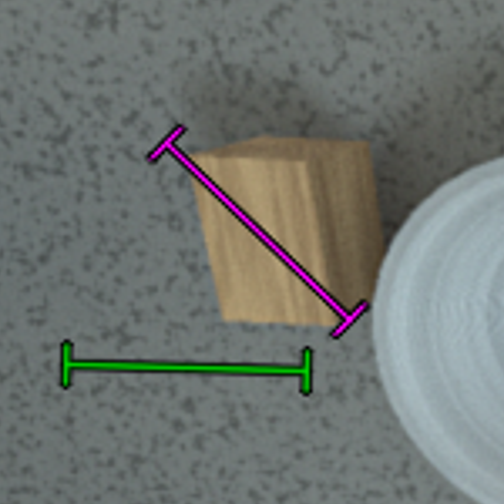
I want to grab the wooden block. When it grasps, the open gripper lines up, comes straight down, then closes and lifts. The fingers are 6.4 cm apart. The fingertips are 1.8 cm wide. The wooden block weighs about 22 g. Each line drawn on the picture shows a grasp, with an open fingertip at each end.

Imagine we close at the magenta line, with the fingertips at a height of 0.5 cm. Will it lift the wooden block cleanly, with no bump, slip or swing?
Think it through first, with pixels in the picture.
Open fingertips: (166, 143) and (349, 319)
Way in: clear.
The fingers overlap it by 2.4 cm from their tips.
They meet a corner or a slope.
That's too steep for friction to hold.
Answer: No.
